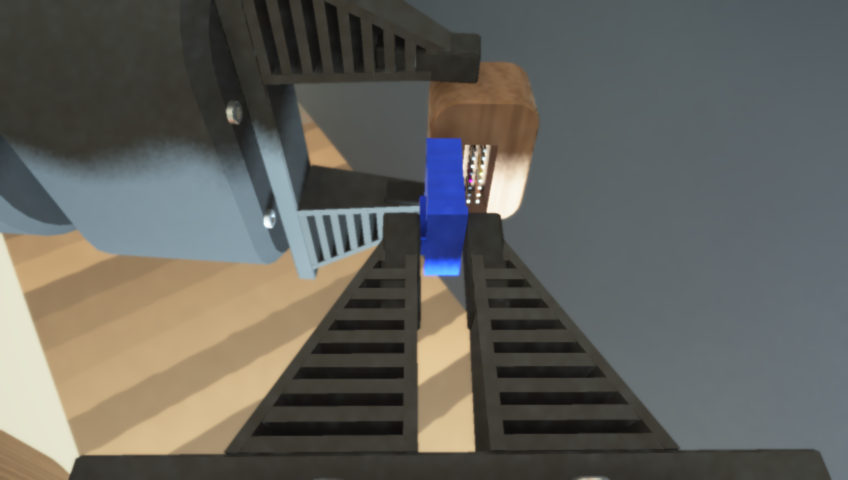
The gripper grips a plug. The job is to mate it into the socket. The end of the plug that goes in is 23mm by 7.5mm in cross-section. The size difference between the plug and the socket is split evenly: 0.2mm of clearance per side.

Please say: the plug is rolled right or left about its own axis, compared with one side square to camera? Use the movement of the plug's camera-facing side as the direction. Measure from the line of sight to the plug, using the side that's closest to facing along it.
right
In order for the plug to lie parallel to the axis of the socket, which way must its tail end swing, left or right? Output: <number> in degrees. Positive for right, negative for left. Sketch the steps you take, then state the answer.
Leading end at (441, 171)
20 mm back along its center line: (443, 242)
If it were straight, that would be at (445, 235)
The difference has a component of 2.2 px left
At about 4.67 px/mm, that's 2.2 / 4.67 = 0.5 mm
Its tail end leans asin(0.5 / 20) = 1° that way, so its leading end points right
Answer: +1
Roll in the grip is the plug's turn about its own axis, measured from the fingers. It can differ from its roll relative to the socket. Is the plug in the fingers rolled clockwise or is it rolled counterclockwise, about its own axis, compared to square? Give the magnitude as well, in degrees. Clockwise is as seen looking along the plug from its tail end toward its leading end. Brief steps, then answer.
Across its leading end, its midline runs from (425, 171) to (456, 172)
Square in the fingers, that would run from (425, 171) to (456, 172)
So it's rolled about 0°
Answer: 0°
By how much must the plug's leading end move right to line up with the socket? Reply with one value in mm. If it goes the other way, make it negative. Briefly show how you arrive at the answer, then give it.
Leading end at (441, 171), socket at (476, 181)
Gap along the axis ≈ 3.6 mm
Pushed straight in, it lands at (440, 161)
Its miss has a component of 34.2 px left
Scale that way ≈ 4.04 px/mm
Offset = 34.2 / 4.04 = 8.5 mm
Answer: +8.5
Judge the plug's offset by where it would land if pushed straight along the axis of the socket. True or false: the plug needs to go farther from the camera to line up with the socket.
True
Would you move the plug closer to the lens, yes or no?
No
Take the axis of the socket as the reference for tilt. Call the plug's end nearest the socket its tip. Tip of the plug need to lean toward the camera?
No
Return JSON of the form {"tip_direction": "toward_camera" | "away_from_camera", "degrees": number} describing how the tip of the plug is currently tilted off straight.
{"tip_direction": "toward_camera", "degrees": 7}
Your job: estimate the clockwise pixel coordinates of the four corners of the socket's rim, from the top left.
(465, 145), (498, 145), (486, 212), (458, 212)
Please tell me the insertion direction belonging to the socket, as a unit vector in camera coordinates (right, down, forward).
[-0.02, -0.77, 0.64]
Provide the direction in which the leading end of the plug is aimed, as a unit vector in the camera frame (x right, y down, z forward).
[-0.01, -0.84, 0.54]
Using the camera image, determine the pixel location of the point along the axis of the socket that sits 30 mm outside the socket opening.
(489, 278)
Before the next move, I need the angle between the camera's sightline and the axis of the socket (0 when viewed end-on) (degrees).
44°
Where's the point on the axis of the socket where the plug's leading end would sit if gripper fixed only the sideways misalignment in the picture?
(478, 191)
